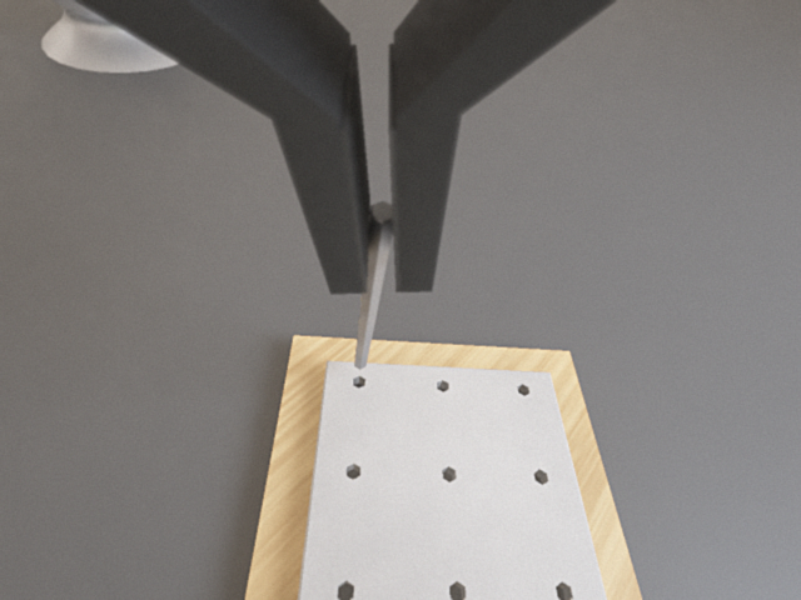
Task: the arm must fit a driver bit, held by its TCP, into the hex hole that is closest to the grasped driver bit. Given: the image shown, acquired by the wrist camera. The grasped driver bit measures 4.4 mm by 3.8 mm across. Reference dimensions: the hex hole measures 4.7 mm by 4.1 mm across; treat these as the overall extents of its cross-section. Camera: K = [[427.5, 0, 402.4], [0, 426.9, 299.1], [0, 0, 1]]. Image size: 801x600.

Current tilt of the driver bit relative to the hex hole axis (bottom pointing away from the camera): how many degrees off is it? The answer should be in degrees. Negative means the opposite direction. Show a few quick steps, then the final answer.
If it were straight, the driver bit would be seen about 30° from end-on
It's seen about 17° from end-on
Its back end leans 30 - 17 = 13° nearer to the camera, so its bottom points further from the camera
Final answer: 13
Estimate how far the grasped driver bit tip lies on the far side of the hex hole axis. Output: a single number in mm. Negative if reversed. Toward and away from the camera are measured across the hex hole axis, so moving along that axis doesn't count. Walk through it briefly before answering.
Bottom at [360, 363], hex hole at [359, 381]
Gap along the axis ≈ 7.9 mm
Pushed straight in, it lands at [359, 375]
Its miss has a component of 6.3 px further from the camera
Scale that way ≈ 2.7 px/mm
Offset = 6.3 / 2.7 = 2.3 mm
Final answer: 2.3
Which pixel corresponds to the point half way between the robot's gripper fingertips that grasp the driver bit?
[382, 242]
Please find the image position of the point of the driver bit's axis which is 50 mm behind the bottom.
[370, 294]
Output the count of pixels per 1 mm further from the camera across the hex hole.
2.7
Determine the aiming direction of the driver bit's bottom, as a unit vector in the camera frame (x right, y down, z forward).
[-0.13, 0.43, 0.89]
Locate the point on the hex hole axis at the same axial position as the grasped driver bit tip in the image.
[359, 370]
